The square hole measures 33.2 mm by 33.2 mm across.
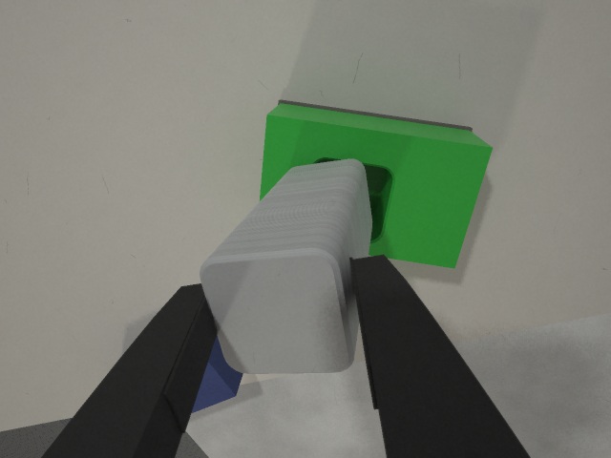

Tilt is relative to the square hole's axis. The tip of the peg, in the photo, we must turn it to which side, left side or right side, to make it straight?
left

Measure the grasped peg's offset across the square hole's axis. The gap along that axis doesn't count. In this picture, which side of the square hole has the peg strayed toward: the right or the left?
It has strayed toward the left.

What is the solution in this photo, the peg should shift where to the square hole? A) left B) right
B

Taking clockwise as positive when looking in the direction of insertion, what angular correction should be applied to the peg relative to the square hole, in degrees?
18.1°

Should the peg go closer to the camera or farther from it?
Farther

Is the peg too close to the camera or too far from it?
Too close
